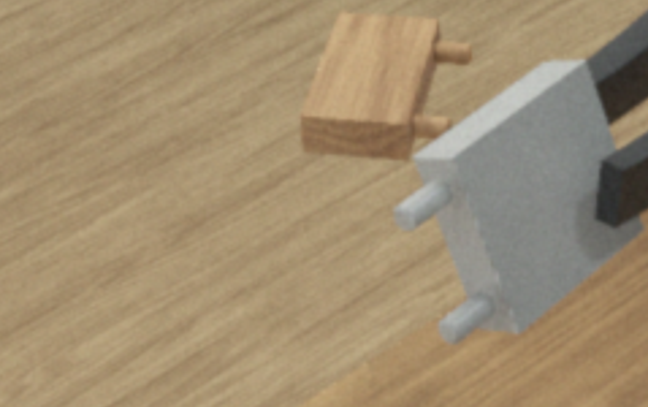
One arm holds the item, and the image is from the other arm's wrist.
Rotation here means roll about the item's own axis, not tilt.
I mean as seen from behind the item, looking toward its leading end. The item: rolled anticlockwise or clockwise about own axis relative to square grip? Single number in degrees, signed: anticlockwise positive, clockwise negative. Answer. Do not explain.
-25
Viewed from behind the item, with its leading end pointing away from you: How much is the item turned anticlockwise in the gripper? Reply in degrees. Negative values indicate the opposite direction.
-25
